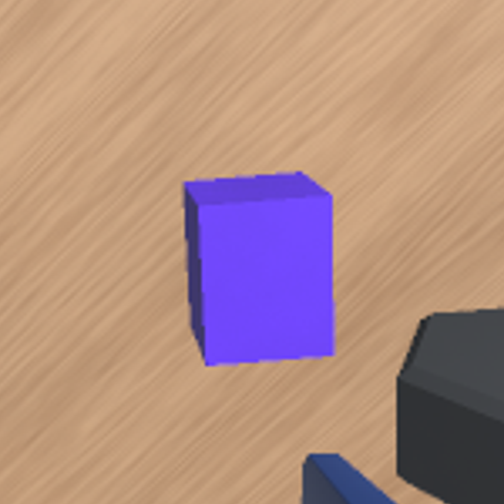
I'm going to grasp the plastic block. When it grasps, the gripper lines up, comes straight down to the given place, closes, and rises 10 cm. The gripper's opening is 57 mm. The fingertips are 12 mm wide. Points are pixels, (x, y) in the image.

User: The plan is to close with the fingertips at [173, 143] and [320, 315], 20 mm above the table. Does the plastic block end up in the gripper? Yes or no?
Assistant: No
